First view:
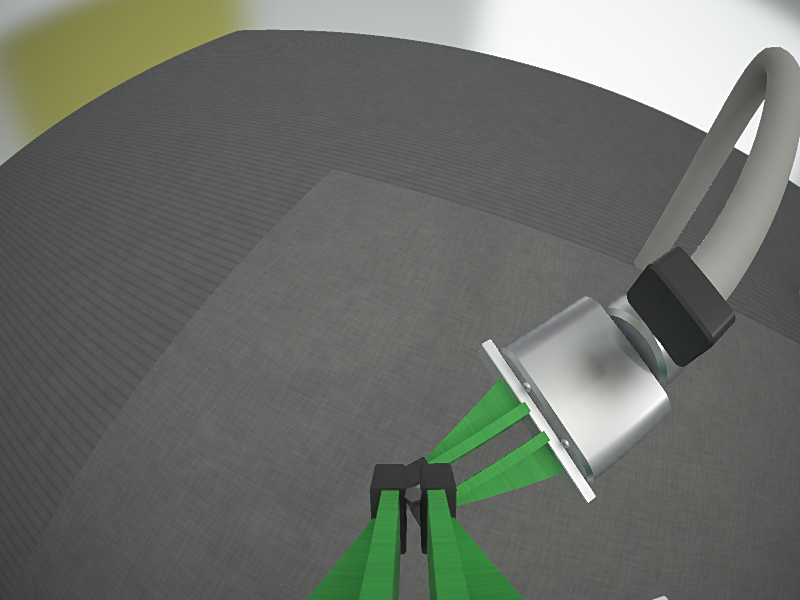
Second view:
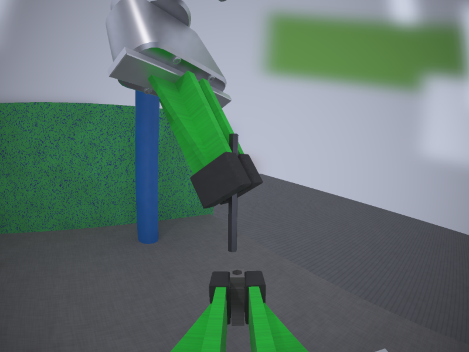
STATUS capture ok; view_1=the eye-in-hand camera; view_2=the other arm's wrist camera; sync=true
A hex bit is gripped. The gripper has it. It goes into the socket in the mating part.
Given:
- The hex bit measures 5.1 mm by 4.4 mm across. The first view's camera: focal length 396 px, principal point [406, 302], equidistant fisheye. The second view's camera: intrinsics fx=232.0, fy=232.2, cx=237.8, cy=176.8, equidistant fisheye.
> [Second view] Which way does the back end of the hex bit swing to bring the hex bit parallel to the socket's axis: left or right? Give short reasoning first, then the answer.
Leading end at [232, 250]
50 mm back along its center line: [233, 157]
If it were straight, that would be at [230, 157]
The difference has a component of 2.7 px right
At about 1.99 px/mm, that's 2.7 / 1.99 = 1.4 mm
Its back end leans asin(1.4 / 50) = 2° that way, so its leading end points left
Final answer: left

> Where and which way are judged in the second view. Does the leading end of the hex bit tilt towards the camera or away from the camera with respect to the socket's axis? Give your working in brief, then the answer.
If it were straight, the hex bit would be seen about 63° from end-on
It's seen about 69° from end-on
Its back end leans 69 - 63 = 6° away from the camera, so its leading end points towards the camera
Final answer: towards

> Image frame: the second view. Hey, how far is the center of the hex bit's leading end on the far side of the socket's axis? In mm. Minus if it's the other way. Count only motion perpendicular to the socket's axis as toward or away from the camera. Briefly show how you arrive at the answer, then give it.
Leading end at [232, 250], socket at [237, 272]
Gap along the axis ≈ 11.2 mm
Pushed straight in, it lands at [232, 268]
Its miss has a component of 4.1 px away from the camera
Scale that way ≈ 0.94 px/mm
Offset = 4.1 / 0.94 = 4.4 mm
Final answer: 4.4

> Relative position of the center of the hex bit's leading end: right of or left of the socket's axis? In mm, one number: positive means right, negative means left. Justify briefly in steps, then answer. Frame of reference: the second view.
Leading end at [232, 250], socket at [237, 272]
Gap along the axis ≈ 11.2 mm
Pushed straight in, it lands at [232, 268]
Its miss has a component of 4.3 px left
Scale that way ≈ 1.82 px/mm
Offset = 4.3 / 1.82 = 2.4 mm
Final answer: -2.4
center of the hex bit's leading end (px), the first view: [413, 502]
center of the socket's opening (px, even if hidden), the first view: [416, 494]
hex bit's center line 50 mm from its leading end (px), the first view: [413, 496]
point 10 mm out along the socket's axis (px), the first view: [419, 493]
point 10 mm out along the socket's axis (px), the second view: [236, 256]
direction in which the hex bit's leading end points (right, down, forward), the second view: [-0.01, 1.00, 0.05]
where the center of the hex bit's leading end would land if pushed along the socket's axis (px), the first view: [410, 504]
